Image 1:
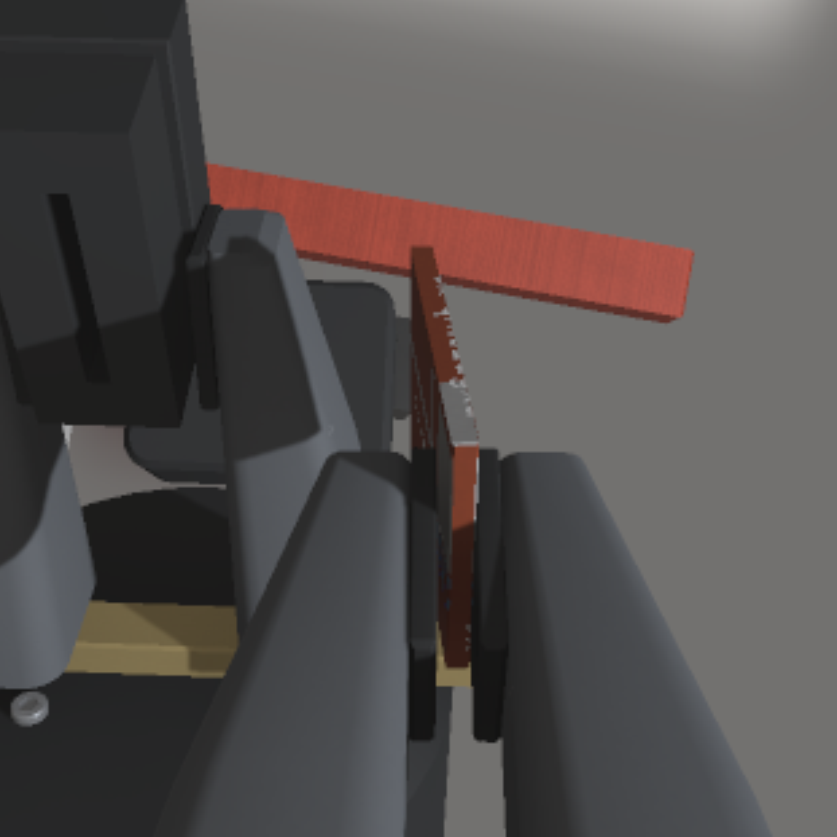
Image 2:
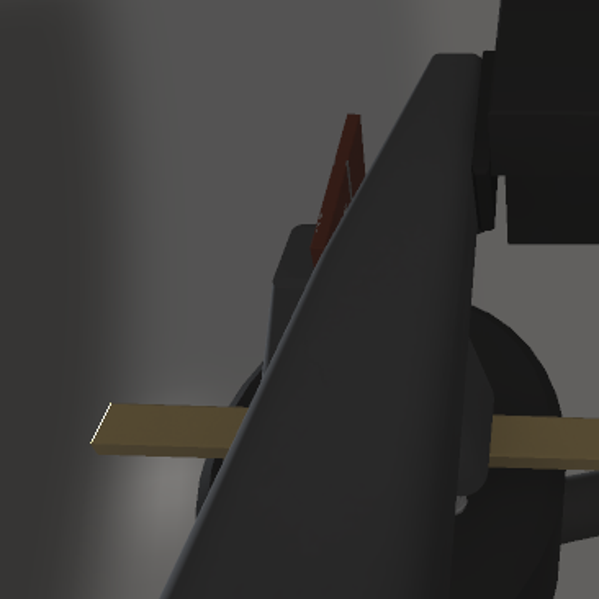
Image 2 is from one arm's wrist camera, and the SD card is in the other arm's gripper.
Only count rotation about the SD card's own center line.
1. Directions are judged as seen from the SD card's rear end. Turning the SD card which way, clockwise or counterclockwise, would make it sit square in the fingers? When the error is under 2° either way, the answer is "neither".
neither
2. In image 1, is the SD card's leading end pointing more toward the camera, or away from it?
away
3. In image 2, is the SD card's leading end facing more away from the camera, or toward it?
toward
